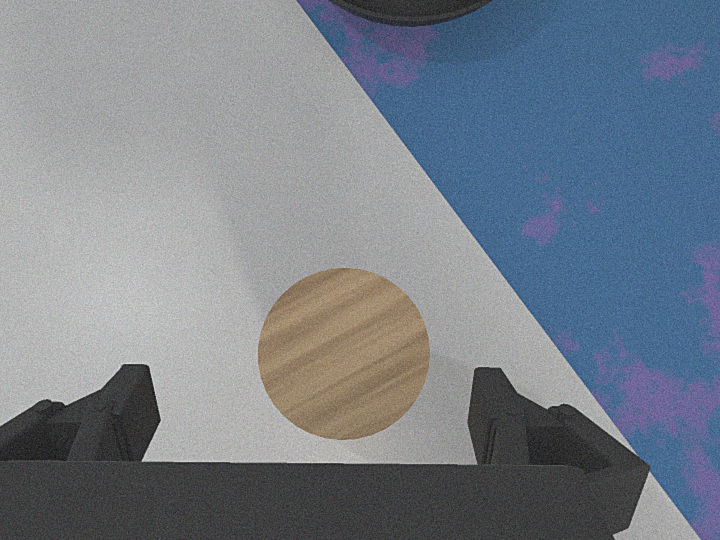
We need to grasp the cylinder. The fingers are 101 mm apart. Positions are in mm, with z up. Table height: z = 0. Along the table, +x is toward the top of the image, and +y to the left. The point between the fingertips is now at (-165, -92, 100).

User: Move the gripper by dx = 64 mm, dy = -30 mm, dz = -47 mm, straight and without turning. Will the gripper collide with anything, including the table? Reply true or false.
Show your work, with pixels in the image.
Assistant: Path of the gripper's tip: (313, 394) to (393, 253)
Height above the table: 100 mm to 53 mm
After 46 mm, the body of the gripper hits the cylinder at (340, 439).
Answer: true

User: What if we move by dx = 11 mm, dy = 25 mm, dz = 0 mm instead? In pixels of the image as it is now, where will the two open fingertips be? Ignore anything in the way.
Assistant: (83, 360) and (392, 362)

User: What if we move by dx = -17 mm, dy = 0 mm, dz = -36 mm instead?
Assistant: (185, 446) and (453, 448)

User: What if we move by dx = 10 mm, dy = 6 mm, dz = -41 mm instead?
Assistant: (180, 376) and (433, 378)

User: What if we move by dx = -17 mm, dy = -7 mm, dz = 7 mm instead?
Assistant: (163, 448) and (500, 451)
